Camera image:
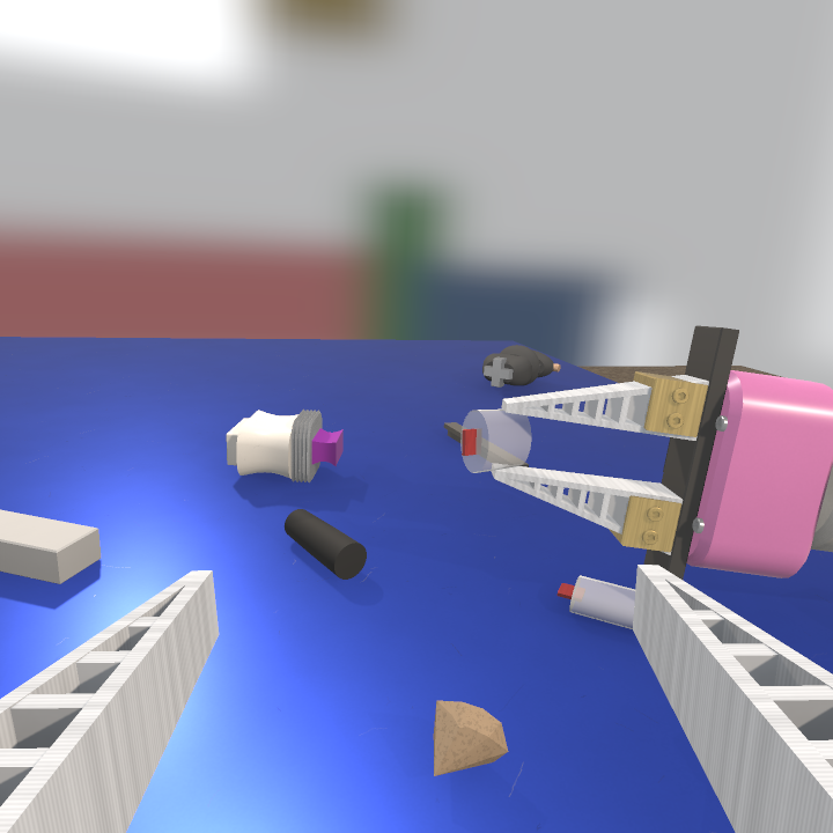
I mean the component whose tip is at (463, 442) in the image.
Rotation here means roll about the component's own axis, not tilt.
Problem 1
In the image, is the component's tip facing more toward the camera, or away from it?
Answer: toward
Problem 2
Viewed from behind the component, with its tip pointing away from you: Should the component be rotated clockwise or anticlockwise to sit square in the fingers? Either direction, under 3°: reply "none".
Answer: anticlockwise
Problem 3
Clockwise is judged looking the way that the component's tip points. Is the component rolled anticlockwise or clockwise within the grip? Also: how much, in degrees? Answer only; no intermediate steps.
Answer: clockwise, 10°
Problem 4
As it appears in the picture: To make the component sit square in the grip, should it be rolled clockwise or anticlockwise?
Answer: clockwise
